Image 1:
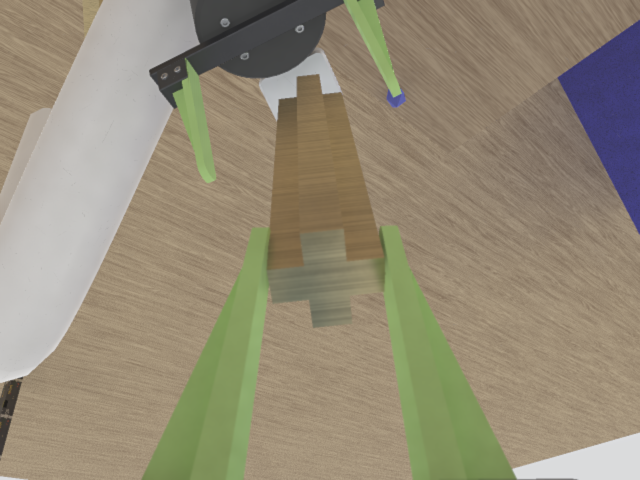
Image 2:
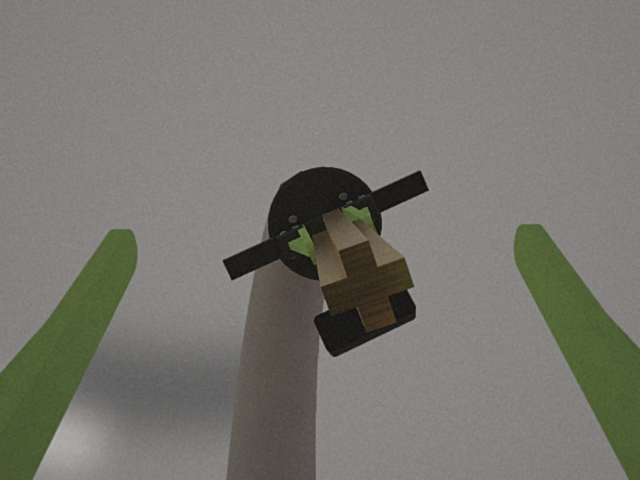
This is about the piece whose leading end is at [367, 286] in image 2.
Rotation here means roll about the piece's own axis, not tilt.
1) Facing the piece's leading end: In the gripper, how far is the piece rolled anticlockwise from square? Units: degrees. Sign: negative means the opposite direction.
-5

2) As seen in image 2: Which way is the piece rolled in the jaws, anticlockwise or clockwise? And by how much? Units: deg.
clockwise, 5 degrees

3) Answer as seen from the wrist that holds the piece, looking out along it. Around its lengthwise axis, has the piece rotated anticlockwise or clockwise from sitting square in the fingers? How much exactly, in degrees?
anticlockwise, 5 degrees
